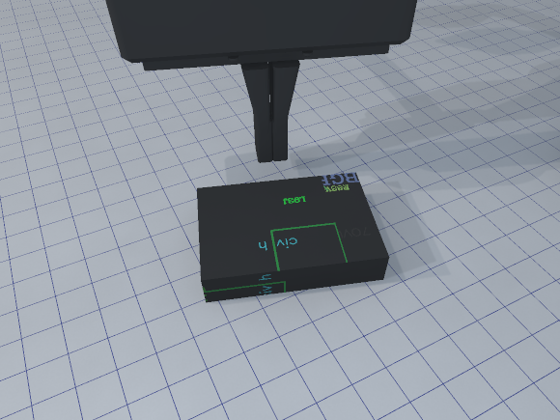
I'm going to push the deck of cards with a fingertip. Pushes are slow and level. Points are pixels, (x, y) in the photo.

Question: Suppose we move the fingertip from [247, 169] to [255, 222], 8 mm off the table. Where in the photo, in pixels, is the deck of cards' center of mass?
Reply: [286, 232]

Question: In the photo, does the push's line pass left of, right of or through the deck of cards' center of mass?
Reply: Left of it

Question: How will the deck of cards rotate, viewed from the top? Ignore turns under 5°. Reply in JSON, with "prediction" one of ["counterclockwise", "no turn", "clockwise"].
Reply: {"prediction": "counterclockwise"}
